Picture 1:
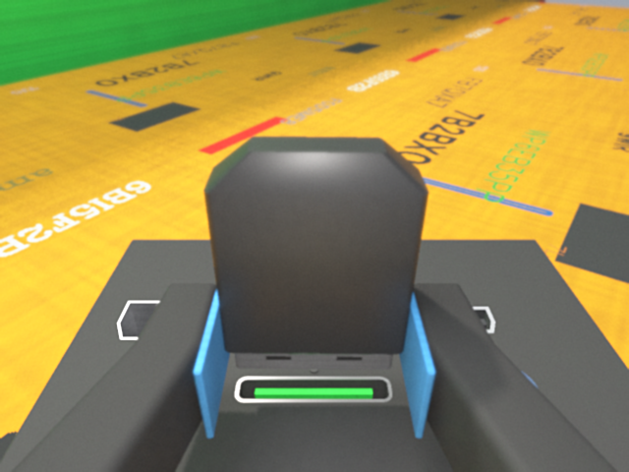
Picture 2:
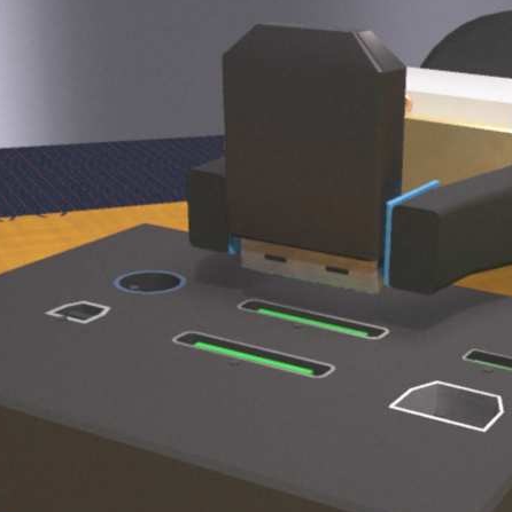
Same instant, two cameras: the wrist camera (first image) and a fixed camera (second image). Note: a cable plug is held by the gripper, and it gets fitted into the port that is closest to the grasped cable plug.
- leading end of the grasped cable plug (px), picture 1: (313, 360)
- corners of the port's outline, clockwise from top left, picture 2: (237, 307), (252, 299), (388, 330), (375, 338)
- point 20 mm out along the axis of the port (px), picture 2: (312, 225)
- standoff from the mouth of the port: 8.9 mm
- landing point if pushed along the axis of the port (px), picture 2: (311, 318)
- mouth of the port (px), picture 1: (313, 389)
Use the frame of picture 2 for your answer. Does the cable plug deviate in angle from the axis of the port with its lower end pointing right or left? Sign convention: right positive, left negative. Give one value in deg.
0
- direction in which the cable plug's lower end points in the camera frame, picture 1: [-0.01, 0.84, 0.54]
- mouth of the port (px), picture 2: (311, 318)
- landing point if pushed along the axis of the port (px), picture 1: (313, 389)
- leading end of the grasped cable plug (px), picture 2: (311, 277)
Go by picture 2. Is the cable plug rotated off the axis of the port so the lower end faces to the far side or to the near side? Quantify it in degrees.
1° to the near side
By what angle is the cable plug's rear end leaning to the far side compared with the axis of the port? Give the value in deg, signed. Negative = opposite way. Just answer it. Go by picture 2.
1
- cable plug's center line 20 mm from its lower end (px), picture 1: (314, 286)
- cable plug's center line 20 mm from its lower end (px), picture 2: (312, 180)
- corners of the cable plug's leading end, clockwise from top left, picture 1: (238, 351), (389, 352), (392, 370), (235, 369)
